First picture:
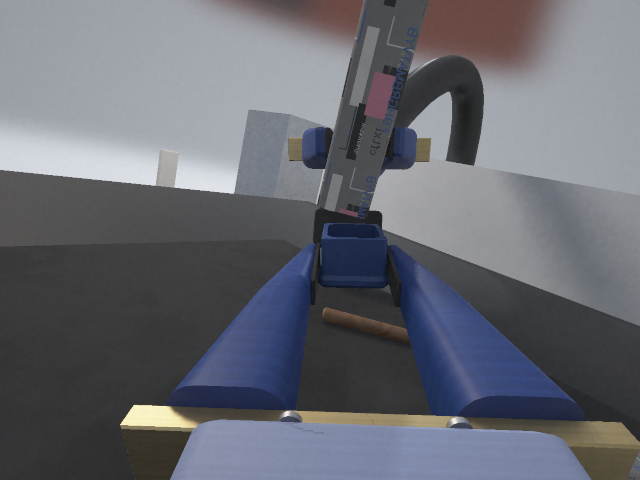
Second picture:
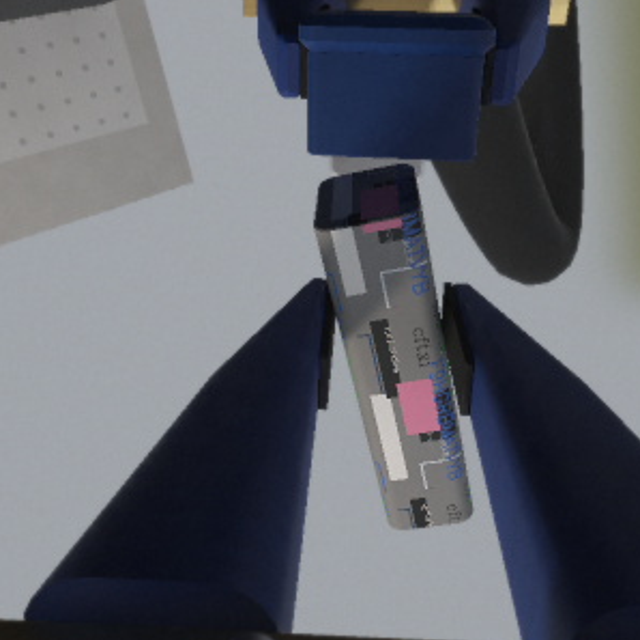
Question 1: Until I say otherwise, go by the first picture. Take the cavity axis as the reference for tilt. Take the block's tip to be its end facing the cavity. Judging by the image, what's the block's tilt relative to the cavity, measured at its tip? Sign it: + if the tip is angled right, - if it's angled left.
-13°
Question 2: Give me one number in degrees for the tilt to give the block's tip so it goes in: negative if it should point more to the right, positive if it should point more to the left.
-13°
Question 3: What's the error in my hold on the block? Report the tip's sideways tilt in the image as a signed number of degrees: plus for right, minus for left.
-13°
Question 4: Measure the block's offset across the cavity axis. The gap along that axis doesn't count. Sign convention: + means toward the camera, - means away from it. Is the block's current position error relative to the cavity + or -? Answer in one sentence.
The error is +.
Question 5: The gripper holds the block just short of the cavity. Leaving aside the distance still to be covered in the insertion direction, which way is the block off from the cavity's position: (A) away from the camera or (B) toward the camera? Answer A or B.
B
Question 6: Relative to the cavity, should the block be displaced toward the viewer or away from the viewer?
Away from the viewer
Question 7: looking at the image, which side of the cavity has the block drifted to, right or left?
left
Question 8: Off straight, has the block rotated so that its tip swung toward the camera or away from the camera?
Away from the camera
